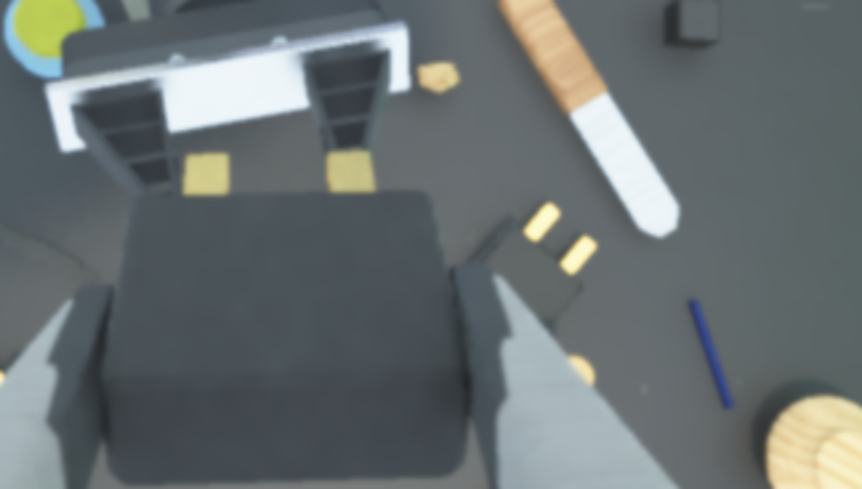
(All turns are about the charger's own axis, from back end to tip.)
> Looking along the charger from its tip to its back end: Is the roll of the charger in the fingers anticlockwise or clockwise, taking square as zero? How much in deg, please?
anticlockwise, 4°

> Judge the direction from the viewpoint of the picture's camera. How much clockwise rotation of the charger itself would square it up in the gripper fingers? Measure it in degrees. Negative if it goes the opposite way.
-4

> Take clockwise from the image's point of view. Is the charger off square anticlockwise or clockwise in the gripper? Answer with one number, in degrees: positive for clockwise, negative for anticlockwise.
4
